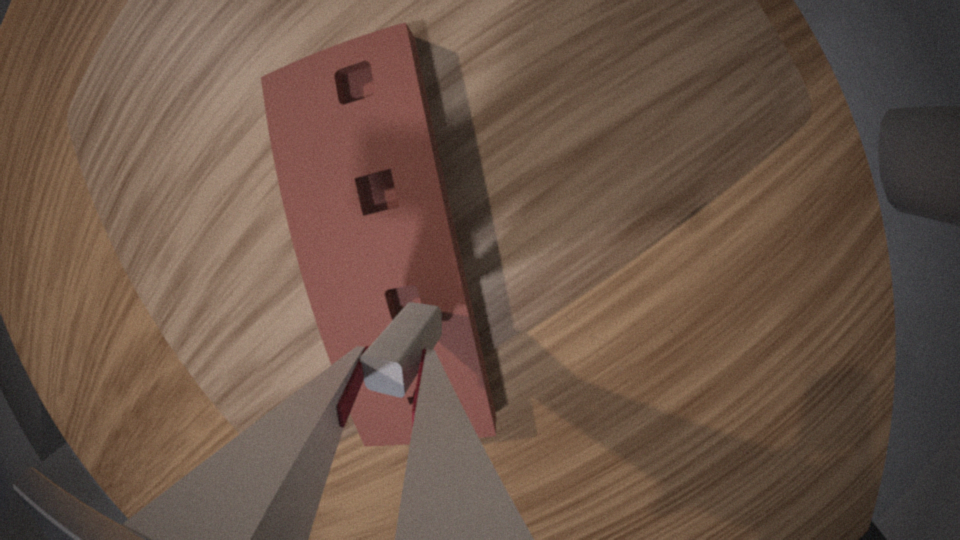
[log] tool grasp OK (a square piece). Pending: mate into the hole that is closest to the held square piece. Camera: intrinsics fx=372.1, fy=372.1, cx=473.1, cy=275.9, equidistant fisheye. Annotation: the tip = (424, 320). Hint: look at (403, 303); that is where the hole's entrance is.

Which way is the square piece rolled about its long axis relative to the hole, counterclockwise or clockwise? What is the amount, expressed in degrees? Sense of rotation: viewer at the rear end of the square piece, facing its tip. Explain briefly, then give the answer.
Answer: Across its tip, its midline runs from (407, 317) to (441, 323)
Matched to the hole, that would run from (408, 321) to (441, 319)
So it's rolled about 14° clockwise
So: 14 degrees clockwise

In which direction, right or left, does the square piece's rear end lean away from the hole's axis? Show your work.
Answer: Tip at (424, 320)
20 mm back along its center line: (398, 355)
If it were straight, that would be at (410, 347)
The difference has a component of 13.7 px left
At about 3.59 px/mm, that's 13.7 / 3.59 = 3.8 mm
Its rear end leans asin(3.8 / 20) = 11° that way, so its tip points right
So: Left

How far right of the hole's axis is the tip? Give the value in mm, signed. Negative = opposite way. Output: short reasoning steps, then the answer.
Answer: Tip at (424, 320), hole at (403, 303)
Gap along the axis ≈ 7.6 mm
Pushed straight in, it lands at (428, 311)
Its miss has a component of 24.4 px right
Scale that way ≈ 2.91 px/mm
Offset = 24.4 / 2.91 = 8.4 mm
So: 8.4

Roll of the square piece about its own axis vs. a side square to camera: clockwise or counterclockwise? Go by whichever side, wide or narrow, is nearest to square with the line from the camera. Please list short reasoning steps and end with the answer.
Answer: Across its tip, its midline runs from (407, 317) to (441, 323)
Square to the camera, that would run from (409, 309) to (439, 331)
So it's rolled about 33° counterclockwise
So: Counterclockwise

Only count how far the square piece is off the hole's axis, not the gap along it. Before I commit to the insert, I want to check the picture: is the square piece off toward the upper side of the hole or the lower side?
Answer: It's off toward the lower side in the picture.

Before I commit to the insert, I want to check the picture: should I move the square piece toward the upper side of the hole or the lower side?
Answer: Move it toward the upper side in the picture.

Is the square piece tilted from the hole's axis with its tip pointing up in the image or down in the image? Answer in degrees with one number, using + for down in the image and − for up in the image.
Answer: -8

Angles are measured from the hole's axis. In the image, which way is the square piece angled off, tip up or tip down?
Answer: Tip up

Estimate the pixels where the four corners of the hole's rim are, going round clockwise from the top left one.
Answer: (383, 290), (416, 284), (424, 317), (392, 322)

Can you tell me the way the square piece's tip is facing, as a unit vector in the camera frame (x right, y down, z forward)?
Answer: [0.25, -0.39, 0.89]
